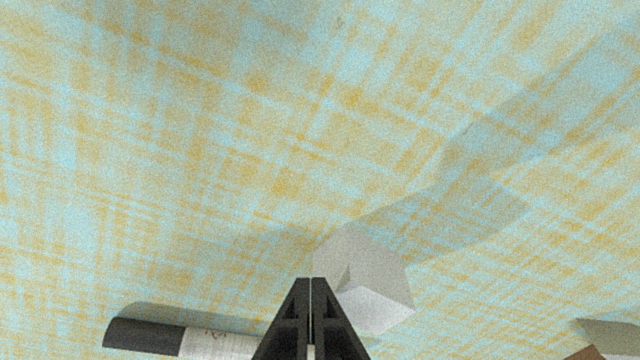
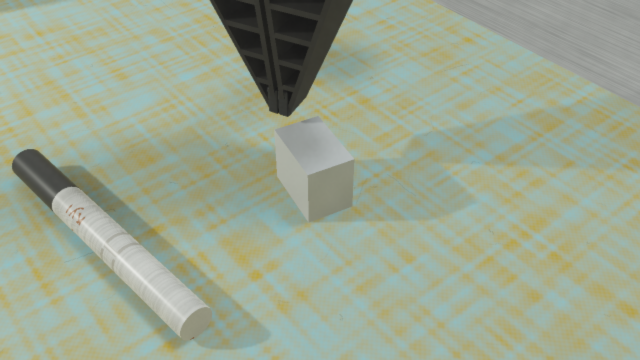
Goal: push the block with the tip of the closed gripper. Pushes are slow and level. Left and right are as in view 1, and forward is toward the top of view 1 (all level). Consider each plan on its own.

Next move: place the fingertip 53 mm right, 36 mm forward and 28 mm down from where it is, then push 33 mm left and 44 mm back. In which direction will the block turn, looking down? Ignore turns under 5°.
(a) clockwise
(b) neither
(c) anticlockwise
c

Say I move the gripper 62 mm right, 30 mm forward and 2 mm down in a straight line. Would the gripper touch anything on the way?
No.

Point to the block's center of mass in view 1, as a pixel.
(361, 280)

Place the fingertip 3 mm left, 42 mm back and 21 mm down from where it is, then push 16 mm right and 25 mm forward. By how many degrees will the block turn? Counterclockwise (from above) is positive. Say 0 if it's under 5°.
-45

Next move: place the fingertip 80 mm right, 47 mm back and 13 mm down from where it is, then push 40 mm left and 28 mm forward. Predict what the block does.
It slides, and turns counterclockwise by about 20° (seen from above).

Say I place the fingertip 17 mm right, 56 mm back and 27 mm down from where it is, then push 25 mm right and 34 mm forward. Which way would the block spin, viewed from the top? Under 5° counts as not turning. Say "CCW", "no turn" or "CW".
CCW

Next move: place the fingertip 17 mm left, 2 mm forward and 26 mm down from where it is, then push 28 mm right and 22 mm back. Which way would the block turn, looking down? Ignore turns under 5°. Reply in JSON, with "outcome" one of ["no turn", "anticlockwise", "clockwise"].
{"outcome": "anticlockwise"}

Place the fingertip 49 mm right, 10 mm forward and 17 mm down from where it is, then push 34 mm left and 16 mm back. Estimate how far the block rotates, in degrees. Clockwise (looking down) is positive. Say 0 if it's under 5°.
-37

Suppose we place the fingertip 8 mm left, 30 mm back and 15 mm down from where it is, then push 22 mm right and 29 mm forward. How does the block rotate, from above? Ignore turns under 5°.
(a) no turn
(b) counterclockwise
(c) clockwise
c

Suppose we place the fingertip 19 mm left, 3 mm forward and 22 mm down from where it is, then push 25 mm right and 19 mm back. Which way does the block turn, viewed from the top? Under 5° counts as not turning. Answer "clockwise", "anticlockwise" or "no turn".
anticlockwise
